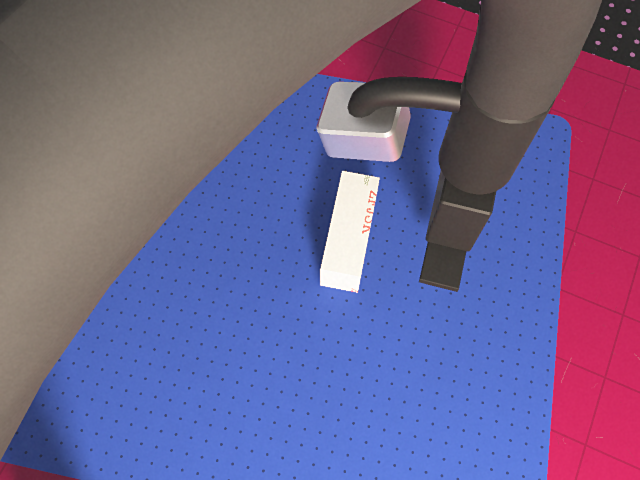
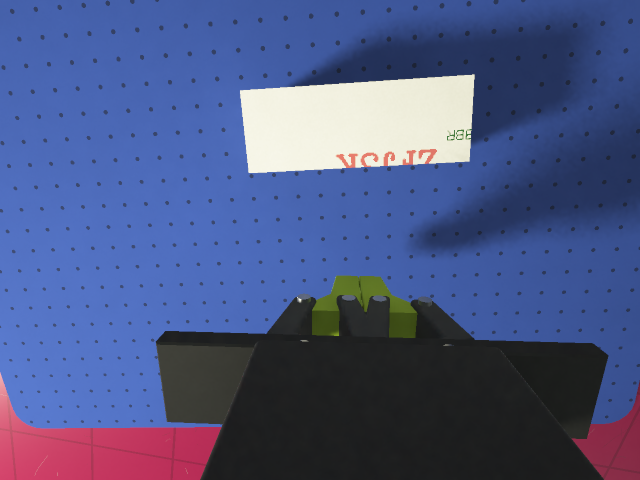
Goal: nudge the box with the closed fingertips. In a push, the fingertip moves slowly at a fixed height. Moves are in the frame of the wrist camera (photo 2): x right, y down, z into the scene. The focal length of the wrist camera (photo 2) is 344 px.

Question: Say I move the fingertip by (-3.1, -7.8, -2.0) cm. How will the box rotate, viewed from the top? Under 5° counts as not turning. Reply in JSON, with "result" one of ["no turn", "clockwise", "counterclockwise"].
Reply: {"result": "clockwise"}
